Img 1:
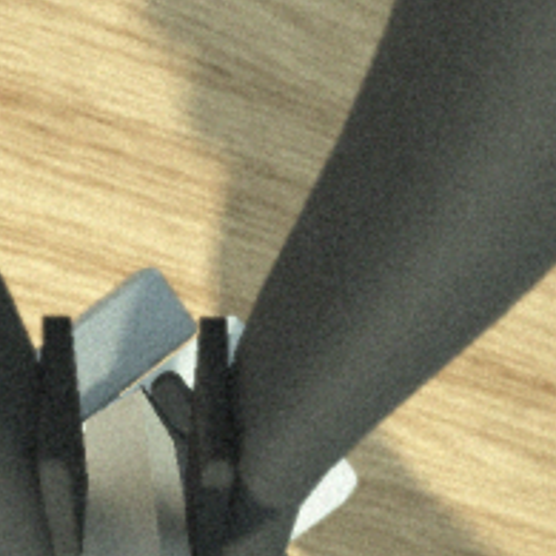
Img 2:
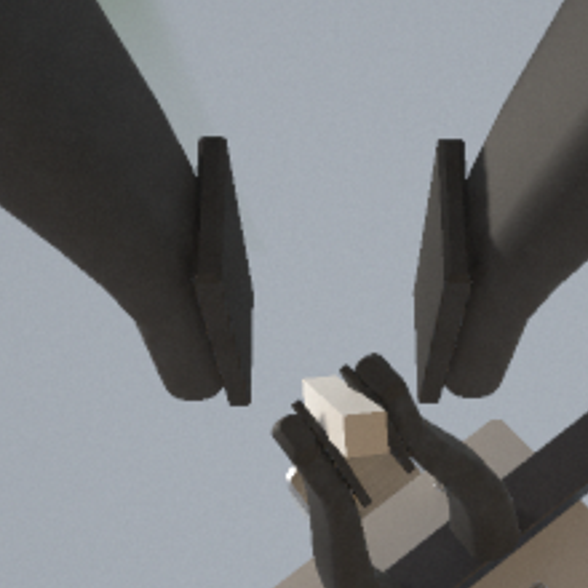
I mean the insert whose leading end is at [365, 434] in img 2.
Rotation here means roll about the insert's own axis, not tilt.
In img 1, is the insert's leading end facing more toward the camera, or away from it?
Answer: away
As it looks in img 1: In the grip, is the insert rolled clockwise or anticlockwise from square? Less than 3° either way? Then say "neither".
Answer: anticlockwise
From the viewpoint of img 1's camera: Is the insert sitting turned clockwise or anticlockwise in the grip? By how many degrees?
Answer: 31° anticlockwise
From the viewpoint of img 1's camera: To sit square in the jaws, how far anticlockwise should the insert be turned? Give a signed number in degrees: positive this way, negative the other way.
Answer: -31
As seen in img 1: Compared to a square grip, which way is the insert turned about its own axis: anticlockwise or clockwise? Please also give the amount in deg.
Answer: 31° anticlockwise
